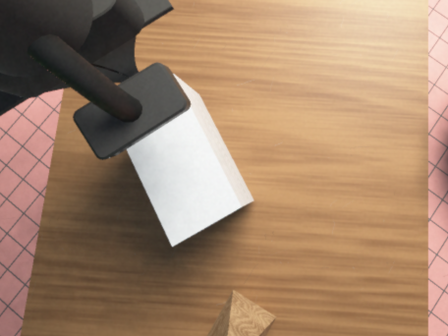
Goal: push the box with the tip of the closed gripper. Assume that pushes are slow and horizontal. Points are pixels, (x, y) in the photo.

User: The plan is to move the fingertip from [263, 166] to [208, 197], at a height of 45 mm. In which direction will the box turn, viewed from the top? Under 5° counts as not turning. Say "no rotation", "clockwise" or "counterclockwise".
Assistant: clockwise
